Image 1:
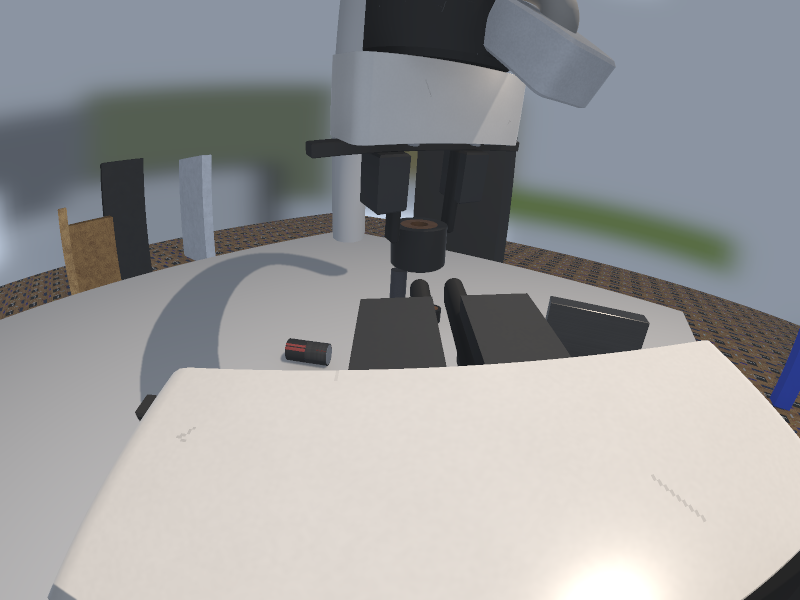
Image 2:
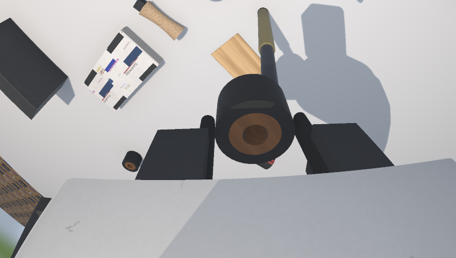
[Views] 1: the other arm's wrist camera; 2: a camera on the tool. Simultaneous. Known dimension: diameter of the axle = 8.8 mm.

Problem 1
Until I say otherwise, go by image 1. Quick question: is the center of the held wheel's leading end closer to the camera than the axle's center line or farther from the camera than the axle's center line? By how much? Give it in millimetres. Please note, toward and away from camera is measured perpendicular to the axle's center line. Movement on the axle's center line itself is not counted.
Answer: farther, 1.8 mm
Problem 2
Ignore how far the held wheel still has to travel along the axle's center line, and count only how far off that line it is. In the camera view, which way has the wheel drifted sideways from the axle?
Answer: To the right
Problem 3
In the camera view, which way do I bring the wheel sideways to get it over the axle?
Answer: To the left
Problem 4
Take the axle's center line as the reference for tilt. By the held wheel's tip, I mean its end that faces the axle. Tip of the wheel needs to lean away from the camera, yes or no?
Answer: No
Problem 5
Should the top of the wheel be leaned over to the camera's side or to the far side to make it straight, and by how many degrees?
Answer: To the far side, 6 degrees.
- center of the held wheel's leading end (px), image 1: (417,262)
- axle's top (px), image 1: (399,269)
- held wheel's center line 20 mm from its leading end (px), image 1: (419,227)
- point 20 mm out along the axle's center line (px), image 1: (401,233)
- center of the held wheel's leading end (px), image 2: (251,103)
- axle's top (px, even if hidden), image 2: (271,106)
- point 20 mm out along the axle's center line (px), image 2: (273,136)
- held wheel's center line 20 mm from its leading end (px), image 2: (255,132)
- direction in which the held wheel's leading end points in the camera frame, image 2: [0.01, -0.60, 0.80]
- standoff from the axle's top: 4.0 mm
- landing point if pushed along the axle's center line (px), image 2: (251,98)
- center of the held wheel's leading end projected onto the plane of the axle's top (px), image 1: (417,270)
